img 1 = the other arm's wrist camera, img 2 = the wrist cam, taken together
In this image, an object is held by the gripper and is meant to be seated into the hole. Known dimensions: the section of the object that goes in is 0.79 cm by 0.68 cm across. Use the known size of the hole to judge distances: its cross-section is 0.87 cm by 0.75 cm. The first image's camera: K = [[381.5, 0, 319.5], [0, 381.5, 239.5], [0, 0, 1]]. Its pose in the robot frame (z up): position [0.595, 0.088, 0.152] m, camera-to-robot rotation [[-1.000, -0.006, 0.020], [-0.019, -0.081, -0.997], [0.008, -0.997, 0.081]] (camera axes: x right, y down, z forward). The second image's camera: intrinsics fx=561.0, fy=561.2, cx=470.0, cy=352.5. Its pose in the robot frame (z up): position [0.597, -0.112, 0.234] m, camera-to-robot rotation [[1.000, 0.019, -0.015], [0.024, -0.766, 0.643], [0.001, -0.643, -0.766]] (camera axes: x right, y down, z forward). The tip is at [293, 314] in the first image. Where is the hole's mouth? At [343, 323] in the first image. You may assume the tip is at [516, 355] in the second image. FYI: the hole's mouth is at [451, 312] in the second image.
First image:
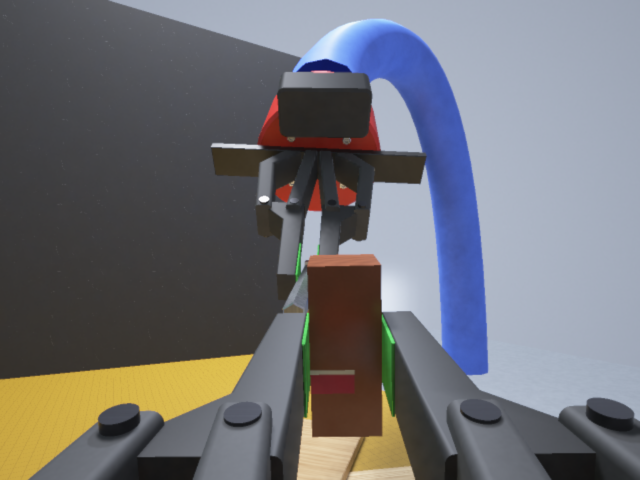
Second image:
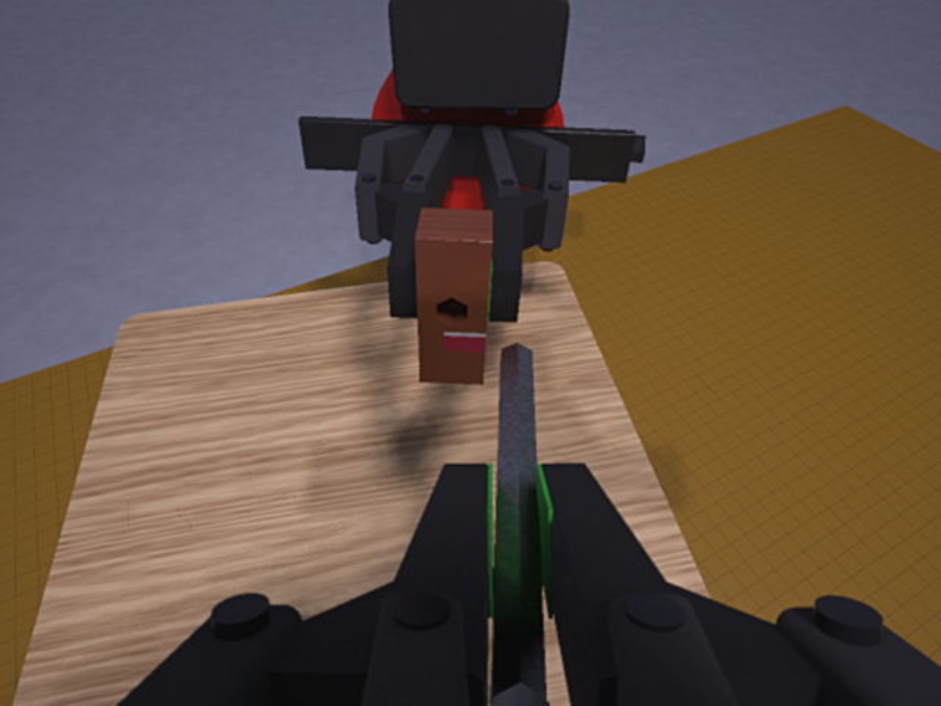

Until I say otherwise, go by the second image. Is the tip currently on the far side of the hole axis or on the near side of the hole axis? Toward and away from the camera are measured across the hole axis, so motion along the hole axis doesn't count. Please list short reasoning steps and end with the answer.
The second image: tip at [516, 355], hole at [451, 312]
The first image: tip at [293, 314], hole at [343, 323]
Let g be the gap along the axis, d the offset away from the second image's camera, and s the offset to the right in the second image
s ≈ 14.9 mm
In the second image it looks 8.1 mm out along the axis: 0.57 g + 0.82 d - 0.08 s = 8.1
In the first image it looks 4.2 mm out along the axis: 0.33 g - 0.93 d + 0.13 s = 4.2
Solving: g = 13.1 mm, d = 2.2 mm
Answer: Far side
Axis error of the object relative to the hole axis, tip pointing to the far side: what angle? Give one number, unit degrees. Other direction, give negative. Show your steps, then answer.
If it were straight, the object would be seen about 39° from end-on
It's seen about 38° from end-on
Its back end leans 39 - 38 = 1° to the near side, so its tip points to the far side
Answer: 1
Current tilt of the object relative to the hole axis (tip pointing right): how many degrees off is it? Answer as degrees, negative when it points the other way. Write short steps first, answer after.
Tip at [516, 355]
50 mm back along its center line: [517, 559]
If it were straight, that would be at [529, 560]
The difference has a component of 12.2 px left
At about 6.59 px/mm, that's 12.2 / 6.59 = 1.9 mm
Its back end leans asin(1.9 / 50) = 2° that way, so its tip points right
Answer: 2
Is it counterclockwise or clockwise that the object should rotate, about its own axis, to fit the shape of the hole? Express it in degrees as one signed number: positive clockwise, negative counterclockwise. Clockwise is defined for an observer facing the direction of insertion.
-1
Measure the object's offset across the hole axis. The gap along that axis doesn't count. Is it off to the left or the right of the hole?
right
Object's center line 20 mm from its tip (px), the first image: [300, 297]
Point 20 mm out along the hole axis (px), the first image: [341, 302]
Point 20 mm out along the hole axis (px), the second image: [446, 366]
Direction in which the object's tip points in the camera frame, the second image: [0.06, -0.62, 0.78]
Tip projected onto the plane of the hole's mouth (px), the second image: [513, 321]
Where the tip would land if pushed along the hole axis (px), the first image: [289, 329]
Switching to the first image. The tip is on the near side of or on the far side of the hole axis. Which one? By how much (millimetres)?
Far side, 3.3 mm
